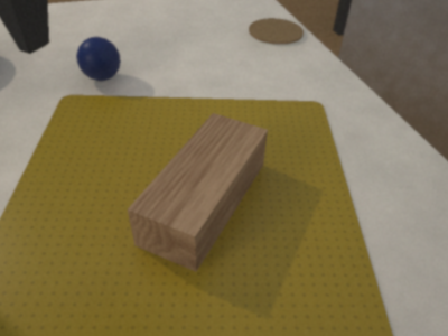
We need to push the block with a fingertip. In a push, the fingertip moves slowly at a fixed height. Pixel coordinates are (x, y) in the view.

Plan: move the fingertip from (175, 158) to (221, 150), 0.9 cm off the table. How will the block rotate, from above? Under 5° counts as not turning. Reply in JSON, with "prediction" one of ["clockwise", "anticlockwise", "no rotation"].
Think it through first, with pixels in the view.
In the view, it goes mostly right.
The center of mass is at (205, 184). Projected to the push's height, it's at (205, 194).
The push's line passes above the center of mass.
Pushing right, above the center of mass, turns it clockwise.
Answer: {"prediction": "clockwise"}
